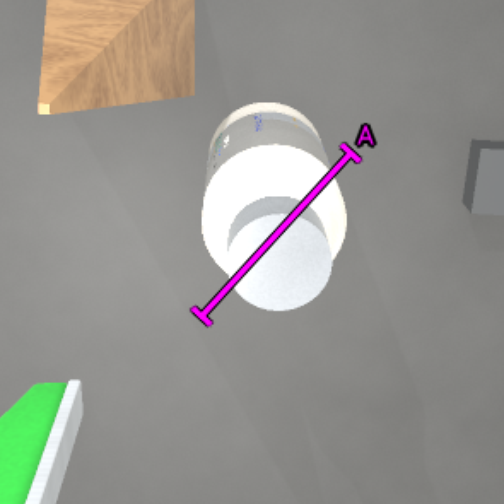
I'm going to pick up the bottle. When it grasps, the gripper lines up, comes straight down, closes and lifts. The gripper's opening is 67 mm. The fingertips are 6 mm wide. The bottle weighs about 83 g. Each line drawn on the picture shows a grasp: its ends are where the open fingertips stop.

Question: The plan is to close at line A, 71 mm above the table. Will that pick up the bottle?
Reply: Yes.
